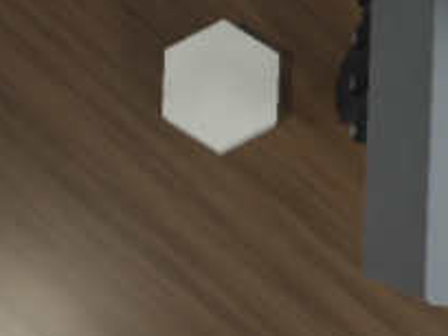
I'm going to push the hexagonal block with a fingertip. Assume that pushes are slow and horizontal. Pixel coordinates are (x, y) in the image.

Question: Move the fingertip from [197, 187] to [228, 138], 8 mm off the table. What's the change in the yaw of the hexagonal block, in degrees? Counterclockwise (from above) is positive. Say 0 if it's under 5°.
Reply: 24
